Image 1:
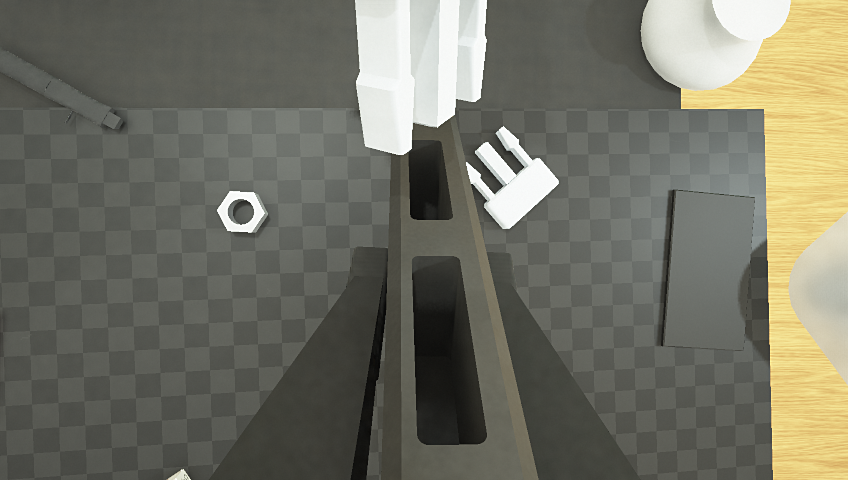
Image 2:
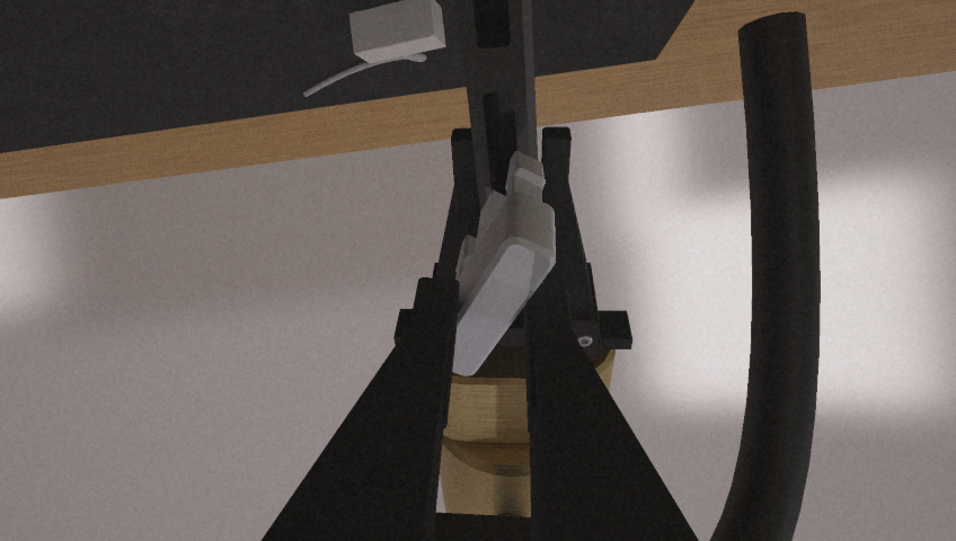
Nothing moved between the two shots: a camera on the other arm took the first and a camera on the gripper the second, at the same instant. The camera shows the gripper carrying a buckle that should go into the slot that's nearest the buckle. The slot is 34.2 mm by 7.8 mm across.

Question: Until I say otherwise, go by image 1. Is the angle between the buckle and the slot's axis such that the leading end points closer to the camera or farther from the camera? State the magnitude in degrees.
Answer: 0 deg

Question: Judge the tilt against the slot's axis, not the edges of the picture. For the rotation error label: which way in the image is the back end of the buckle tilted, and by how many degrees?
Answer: Left, 2°

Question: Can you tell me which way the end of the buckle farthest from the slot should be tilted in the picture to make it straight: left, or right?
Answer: Right
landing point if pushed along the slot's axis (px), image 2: (501, 177)
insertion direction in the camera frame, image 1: [-0.03, 0.82, 0.58]
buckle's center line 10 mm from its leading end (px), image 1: (428, 62)

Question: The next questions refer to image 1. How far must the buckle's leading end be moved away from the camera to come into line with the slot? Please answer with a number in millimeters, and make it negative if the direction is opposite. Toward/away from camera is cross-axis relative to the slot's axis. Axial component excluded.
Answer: 6.3

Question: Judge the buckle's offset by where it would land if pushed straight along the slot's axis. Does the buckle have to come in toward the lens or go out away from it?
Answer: out
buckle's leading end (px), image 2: (500, 205)
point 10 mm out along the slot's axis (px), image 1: (429, 129)
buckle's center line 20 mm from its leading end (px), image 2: (495, 252)
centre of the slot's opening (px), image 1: (427, 174)
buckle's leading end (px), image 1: (428, 119)
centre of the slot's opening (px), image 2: (502, 155)

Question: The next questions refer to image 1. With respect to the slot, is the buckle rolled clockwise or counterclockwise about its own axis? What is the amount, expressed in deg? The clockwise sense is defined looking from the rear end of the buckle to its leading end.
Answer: 31 deg clockwise

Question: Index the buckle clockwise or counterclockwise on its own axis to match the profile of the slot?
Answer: counterclockwise
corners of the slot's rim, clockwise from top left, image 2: (481, 93), (513, 91), (521, 210), (493, 212)

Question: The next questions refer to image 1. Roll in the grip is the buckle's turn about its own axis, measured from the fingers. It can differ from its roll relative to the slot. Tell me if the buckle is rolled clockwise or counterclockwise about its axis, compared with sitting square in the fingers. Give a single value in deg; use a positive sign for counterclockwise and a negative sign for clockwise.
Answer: -23
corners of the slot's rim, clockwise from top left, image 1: (407, 139), (441, 140), (453, 220), (410, 219)
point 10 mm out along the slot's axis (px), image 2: (501, 174)
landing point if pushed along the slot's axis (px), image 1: (425, 189)
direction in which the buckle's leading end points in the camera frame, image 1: [0.00, 0.82, 0.58]
